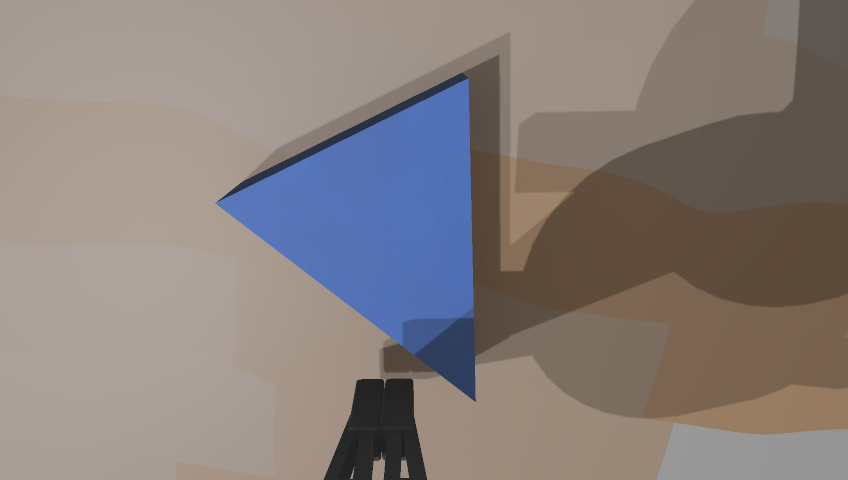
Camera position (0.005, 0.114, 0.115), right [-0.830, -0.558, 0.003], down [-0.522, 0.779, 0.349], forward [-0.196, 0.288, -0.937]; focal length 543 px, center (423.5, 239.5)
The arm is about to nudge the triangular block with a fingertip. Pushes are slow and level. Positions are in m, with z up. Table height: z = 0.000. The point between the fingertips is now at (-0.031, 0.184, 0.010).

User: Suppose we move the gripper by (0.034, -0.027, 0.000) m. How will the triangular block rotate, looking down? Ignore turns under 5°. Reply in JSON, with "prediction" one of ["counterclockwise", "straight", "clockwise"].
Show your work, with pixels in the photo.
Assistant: The push goes from (385, 393) to (317, 226).
In the photo, it goes mostly up.
The center of mass is at (391, 226).
The push's line passes left of the center of mass.
Pushing up, left of the center of mass, turns it clockwise.
Answer: {"prediction": "clockwise"}
